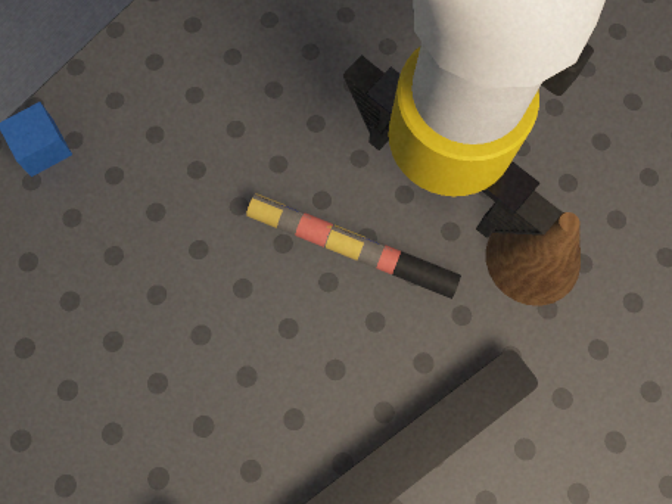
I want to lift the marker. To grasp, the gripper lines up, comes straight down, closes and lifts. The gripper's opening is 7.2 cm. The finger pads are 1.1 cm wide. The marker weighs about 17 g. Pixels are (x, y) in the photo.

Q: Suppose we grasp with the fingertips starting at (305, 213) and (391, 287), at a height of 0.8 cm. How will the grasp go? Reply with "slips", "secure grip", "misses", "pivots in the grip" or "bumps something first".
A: bumps something first
